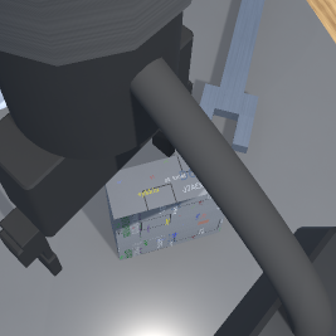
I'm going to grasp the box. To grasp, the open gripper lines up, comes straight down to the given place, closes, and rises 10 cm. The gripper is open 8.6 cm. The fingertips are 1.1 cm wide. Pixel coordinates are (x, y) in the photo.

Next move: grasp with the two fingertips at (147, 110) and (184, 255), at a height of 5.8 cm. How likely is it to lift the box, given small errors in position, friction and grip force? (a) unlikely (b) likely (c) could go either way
b
